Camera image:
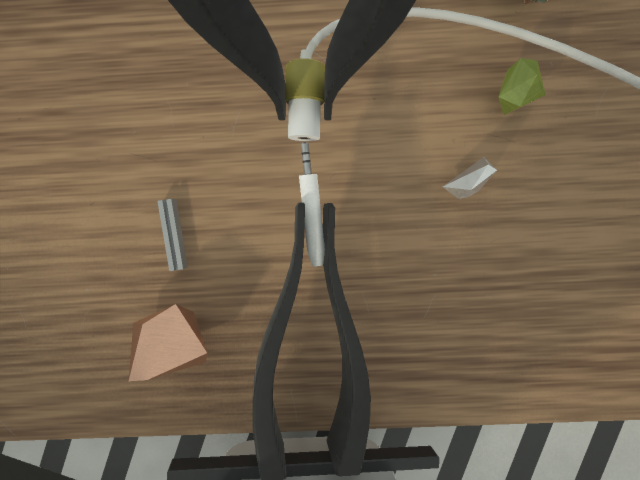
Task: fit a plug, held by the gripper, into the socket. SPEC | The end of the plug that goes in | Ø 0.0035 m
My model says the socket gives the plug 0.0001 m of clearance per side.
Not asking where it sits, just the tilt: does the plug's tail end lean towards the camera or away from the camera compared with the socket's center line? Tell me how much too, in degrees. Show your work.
If it were straight, the plug would be seen about 80° from end-on
It's seen about 84° from end-on
Its tail end leans 84 - 80 = 4° away from the camera, so its leading end points towards the camera
Answer: away, 4°
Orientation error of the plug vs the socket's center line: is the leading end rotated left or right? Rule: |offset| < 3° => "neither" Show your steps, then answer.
Leading end at (304, 142)
50 mm back along its center line: (316, 254)
If it were straight, that would be at (301, 256)
The difference has a component of 14.8 px right
At about 2.22 px/mm, that's 14.8 / 2.22 = 6.7 mm
Its tail end leans asin(6.7 / 50) = 8° that way, so its leading end points left
Answer: left
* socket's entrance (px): (303, 138)
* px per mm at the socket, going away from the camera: 0.4
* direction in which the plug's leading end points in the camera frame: [-0.11, -0.98, -0.14]
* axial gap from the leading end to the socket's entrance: 1.8 mm
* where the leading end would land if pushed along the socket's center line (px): (304, 138)
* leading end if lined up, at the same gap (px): (303, 142)
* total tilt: 9°
